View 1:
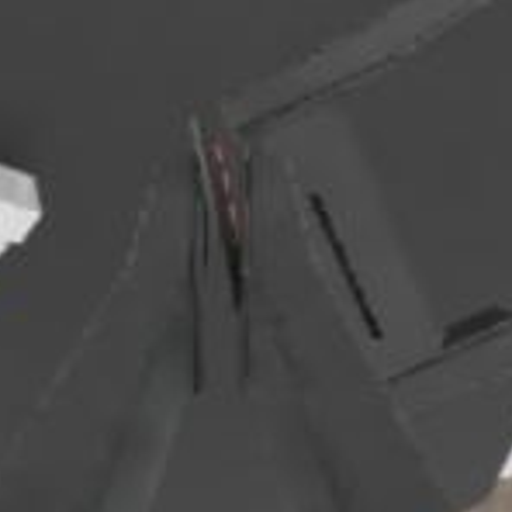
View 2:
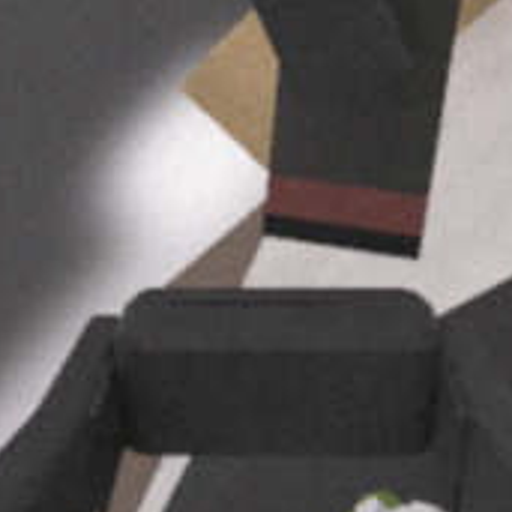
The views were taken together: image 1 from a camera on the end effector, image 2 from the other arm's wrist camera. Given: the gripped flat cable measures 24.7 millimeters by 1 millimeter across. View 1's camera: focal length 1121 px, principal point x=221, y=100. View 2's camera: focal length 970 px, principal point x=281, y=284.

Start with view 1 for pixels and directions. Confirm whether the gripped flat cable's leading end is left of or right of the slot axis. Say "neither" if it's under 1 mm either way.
left

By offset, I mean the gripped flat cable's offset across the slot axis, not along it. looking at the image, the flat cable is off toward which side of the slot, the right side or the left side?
the left side

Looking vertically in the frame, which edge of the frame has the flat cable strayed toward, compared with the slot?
The top edge

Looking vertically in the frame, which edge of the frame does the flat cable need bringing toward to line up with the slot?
The bottom edge

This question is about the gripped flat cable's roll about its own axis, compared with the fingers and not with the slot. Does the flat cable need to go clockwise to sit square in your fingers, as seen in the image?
Yes

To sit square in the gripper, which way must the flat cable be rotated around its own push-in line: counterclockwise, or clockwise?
It must be rotated clockwise, by 14 degrees.

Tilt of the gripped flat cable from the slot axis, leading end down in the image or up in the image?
down

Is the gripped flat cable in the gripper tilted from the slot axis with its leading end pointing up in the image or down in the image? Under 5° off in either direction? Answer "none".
none

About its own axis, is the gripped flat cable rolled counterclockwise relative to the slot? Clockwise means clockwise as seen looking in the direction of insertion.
no

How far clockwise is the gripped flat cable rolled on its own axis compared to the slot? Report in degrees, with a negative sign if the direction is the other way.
11

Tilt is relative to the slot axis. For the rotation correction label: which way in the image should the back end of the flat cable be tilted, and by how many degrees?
Right, 5°

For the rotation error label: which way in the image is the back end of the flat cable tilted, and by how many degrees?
Left, 5°
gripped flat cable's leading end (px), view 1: x=235, y=226
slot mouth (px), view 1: x=344, y=265
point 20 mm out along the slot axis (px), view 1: x=360, y=274
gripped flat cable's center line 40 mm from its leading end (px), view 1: x=213, y=213
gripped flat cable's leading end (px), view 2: x=340, y=247
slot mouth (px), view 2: x=254, y=301
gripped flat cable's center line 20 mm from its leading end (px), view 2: x=356, y=120
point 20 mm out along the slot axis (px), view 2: x=253, y=169
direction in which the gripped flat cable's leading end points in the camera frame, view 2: [-0.09, 0.92, 0.39]
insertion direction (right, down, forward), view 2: [0.00, 0.90, 0.43]
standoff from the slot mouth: 2.7 mm
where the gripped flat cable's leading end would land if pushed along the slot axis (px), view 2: x=339, y=263
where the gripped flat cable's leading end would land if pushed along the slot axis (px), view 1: x=235, y=226

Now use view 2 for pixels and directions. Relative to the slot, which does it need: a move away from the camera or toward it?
toward

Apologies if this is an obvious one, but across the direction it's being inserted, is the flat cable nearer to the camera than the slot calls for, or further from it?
further

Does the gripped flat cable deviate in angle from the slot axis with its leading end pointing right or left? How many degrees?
left, 5°

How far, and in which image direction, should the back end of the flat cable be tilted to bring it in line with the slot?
5° to the left
